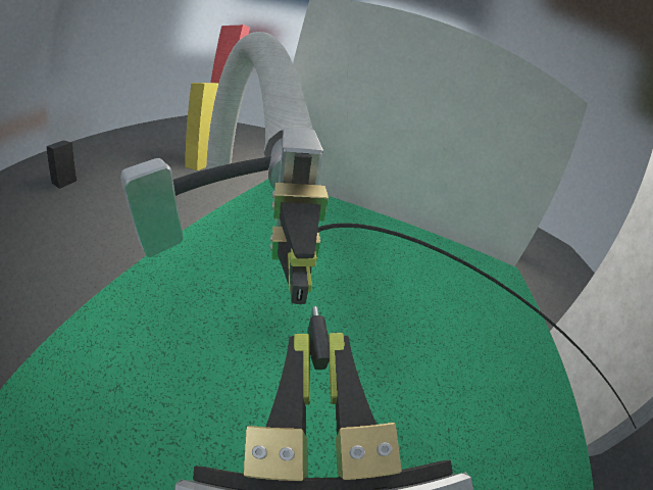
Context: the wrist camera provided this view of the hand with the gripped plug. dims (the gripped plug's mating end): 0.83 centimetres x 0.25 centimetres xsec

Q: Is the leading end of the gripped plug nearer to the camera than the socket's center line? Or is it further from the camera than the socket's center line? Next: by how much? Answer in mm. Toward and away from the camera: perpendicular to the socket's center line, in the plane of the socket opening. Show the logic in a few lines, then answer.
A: Tip at [313, 311], socket at [299, 295]
Gap along the axis ≈ 9.8 mm
Pushed straight in, it lands at [311, 295]
Its miss has a component of 1.6 px further from the camera
Scale that way ≈ 1.33 px/mm
Offset = 1.6 / 1.33 = 1.2 mm
=> Further, 1.2 mm
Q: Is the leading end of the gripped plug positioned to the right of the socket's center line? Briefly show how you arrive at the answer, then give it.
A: Tip at [313, 311], socket at [299, 295]
Gap along the axis ≈ 9.8 mm
Pushed straight in, it lands at [311, 295]
Its miss has a component of 11.9 px to the right
Scale that way ≈ 2.07 px/mm
Offset = 11.9 / 2.07 = 5.7 mm
=> Yes
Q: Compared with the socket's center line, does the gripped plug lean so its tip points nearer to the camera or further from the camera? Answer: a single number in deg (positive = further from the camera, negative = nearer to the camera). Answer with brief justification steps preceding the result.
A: If it were straight, the gripped plug would be seen about 54° from end-on
It's seen about 52° from end-on
Its rear end leans 54 - 52 = 2° nearer to the camera, so its tip points further from the camera
=> +2
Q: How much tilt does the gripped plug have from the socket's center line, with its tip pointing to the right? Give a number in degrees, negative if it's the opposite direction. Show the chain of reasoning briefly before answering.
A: Tip at [313, 311]
20 mm back along its center line: [319, 349]
If it were straight, that would be at [319, 349]
The difference has a component of 0.3 px to the right
At about 2.44 px/mm, that's 0.3 / 2.44 = 0.1 mm
Its rear end leans asin(0.1 / 20) = 0° that way
=> 0
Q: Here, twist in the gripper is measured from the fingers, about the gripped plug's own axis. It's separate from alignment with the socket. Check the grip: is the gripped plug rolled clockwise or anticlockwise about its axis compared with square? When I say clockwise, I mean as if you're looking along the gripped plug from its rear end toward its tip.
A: Clockwise
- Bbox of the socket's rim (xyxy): [296, 289, 303, 300]
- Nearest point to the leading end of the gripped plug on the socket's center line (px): [301, 311]
